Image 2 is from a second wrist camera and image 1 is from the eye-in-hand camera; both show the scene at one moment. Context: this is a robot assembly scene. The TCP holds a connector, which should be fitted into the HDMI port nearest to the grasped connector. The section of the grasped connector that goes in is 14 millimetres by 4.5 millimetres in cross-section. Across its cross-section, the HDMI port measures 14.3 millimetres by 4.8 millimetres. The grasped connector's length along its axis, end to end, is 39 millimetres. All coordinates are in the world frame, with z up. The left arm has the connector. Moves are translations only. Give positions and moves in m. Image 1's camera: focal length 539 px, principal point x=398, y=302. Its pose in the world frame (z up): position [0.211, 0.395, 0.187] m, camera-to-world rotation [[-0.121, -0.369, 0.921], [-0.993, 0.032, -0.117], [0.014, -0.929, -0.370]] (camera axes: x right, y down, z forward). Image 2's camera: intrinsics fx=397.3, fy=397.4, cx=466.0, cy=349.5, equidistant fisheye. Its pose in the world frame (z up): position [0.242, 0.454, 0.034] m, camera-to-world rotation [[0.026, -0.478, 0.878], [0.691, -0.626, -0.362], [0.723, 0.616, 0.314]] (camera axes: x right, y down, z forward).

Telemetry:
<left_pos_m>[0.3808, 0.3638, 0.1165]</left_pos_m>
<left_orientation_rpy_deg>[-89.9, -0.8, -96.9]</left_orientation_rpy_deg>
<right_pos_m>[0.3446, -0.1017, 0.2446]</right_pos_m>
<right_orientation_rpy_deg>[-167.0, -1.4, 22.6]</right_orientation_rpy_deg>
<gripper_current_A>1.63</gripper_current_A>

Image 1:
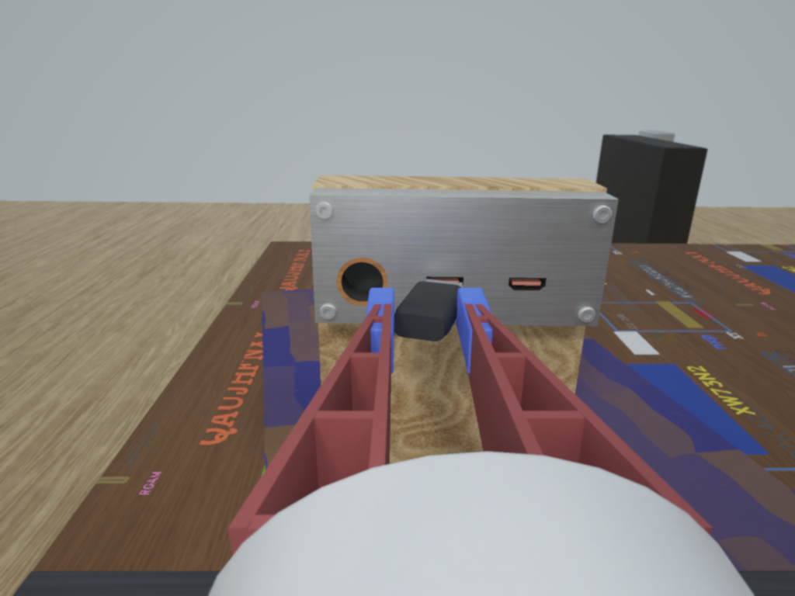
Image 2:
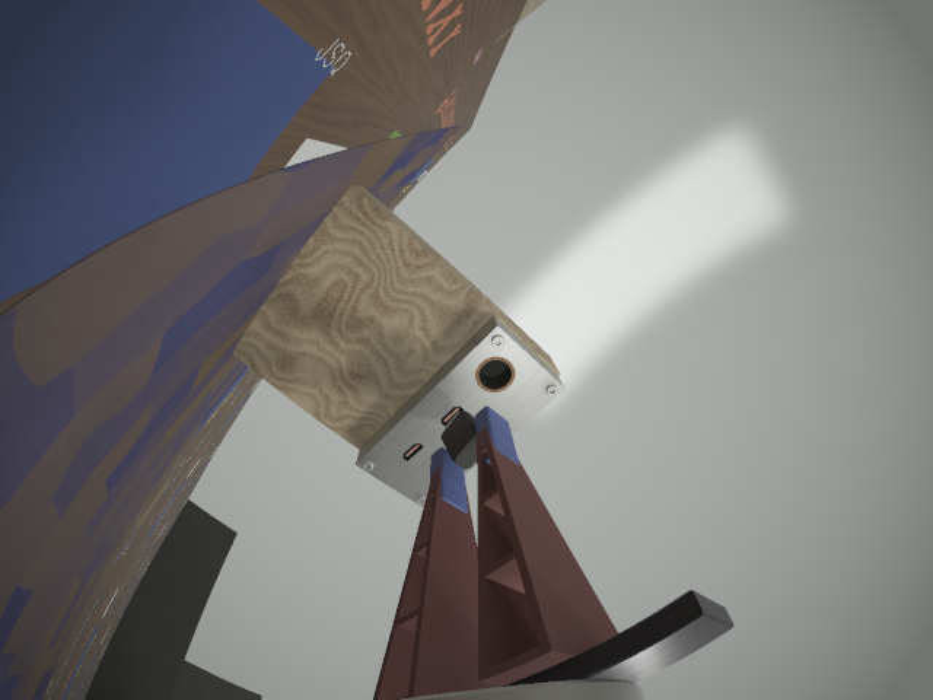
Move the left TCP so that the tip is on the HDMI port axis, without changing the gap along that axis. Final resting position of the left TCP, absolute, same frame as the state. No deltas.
[0.3807, 0.3632, 0.1156]
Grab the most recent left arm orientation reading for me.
[-89.9, -0.8, -96.9]
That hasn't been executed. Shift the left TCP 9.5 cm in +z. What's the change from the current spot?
[0.0000, 0.0000, 0.0950]
